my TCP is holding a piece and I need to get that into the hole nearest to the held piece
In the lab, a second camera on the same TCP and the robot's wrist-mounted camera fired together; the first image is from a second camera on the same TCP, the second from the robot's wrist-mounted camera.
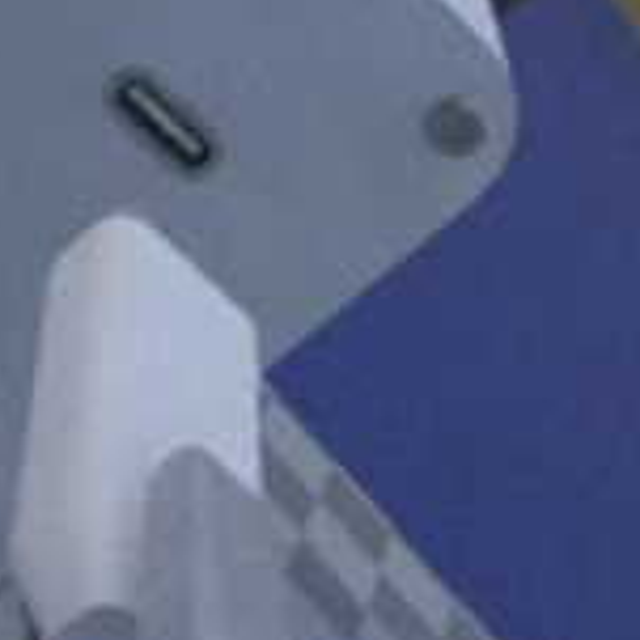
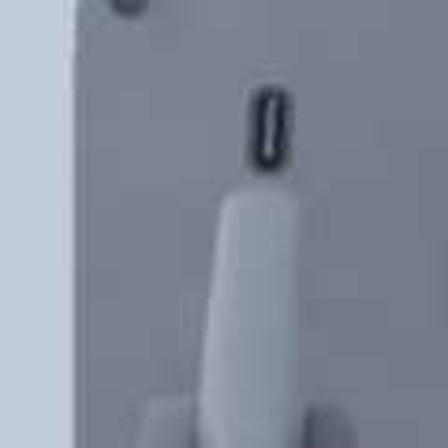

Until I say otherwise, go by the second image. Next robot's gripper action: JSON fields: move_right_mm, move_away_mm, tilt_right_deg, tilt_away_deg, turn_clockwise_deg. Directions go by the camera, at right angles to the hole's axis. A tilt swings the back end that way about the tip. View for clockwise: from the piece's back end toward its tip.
{"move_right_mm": 0.0, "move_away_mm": 0.0, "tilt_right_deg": 0, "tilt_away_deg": 0, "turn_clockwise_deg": 0}
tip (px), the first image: (157, 250)
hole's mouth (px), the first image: (164, 124)
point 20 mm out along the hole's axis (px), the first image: (156, 259)
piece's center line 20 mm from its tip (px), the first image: (147, 421)
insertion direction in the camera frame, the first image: [0.02, -0.43, 0.90]
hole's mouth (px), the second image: (270, 131)
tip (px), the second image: (264, 215)
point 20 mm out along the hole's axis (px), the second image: (264, 220)
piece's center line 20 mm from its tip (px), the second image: (257, 329)
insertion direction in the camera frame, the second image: [0.02, -0.43, 0.90]
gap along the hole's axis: 19 mm
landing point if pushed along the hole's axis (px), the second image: (270, 131)
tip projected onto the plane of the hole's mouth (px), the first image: (164, 124)
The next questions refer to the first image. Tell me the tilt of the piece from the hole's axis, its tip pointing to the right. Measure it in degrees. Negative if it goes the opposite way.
0.1
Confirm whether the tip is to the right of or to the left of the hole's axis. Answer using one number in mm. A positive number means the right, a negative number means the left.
0
